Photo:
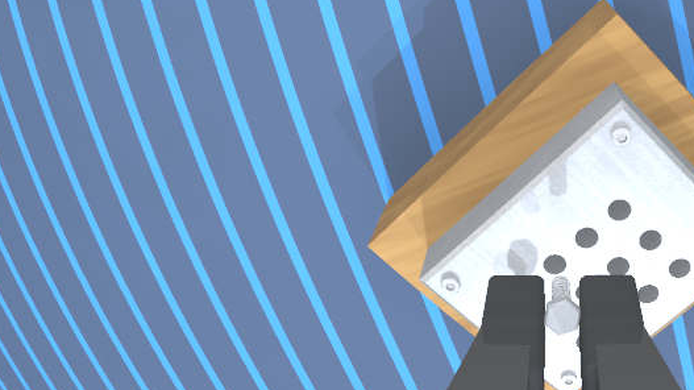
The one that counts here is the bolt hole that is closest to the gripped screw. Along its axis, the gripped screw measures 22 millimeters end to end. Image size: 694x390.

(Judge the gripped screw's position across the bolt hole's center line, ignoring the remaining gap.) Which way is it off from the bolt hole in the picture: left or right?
Right

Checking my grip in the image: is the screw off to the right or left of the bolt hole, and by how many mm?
Right, 1.0 mm

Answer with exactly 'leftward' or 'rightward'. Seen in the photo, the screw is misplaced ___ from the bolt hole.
rightward

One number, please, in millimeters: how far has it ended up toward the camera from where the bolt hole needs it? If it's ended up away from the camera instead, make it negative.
+2.4 mm

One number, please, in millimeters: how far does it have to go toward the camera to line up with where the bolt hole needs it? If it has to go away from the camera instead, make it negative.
-2.4 mm

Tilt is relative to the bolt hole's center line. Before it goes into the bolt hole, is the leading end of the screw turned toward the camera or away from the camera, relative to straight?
away

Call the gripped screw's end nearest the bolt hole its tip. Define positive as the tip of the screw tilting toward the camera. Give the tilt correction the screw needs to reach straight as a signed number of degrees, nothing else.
15

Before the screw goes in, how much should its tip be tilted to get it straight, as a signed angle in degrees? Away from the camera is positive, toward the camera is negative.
-15°
